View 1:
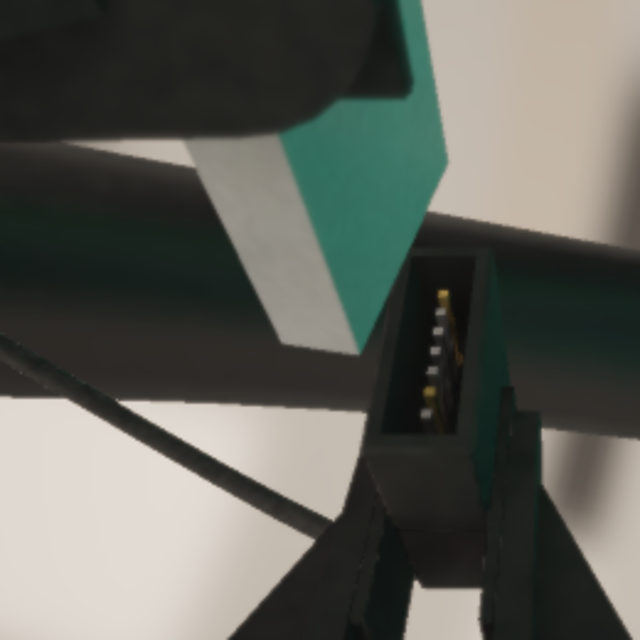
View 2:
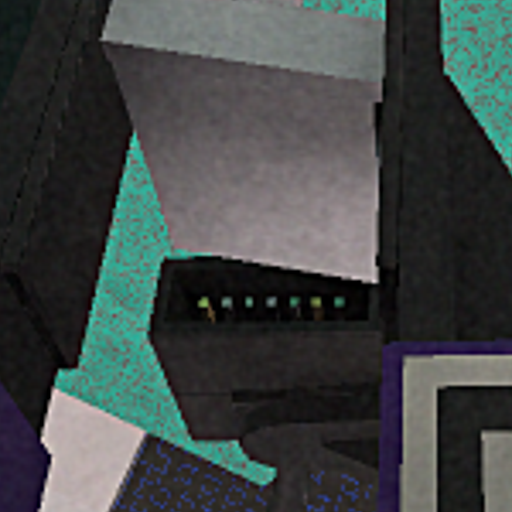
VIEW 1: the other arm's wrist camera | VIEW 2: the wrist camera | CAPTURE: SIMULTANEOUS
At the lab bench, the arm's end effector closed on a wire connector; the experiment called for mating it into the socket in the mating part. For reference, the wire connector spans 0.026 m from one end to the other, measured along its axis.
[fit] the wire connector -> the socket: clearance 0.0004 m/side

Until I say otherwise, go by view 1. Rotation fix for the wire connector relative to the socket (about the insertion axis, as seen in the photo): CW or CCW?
CCW

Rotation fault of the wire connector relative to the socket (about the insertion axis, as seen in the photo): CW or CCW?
CW

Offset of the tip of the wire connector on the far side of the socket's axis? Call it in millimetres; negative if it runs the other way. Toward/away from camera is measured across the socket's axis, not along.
-2.1

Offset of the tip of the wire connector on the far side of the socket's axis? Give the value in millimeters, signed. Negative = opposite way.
-2.1

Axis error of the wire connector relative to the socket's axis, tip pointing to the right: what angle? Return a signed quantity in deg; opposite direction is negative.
0

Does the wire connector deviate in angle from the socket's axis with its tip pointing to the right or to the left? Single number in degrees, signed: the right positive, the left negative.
0

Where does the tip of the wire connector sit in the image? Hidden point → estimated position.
(374, 248)

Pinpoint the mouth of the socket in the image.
(432, 337)

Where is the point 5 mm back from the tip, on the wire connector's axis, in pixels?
(354, 179)

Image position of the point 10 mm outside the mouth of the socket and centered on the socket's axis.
(406, 233)

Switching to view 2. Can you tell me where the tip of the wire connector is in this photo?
(286, 243)

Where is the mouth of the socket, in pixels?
(269, 294)

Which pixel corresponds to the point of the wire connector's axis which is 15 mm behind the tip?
(266, 133)

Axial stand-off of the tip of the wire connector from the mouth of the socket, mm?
11.2 mm

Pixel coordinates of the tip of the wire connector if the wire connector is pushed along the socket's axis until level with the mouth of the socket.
(298, 308)

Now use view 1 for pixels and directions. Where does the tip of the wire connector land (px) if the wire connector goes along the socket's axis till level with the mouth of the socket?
(409, 364)

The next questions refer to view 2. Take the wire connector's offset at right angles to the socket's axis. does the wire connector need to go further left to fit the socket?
yes

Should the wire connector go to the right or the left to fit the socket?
It should go to the left.
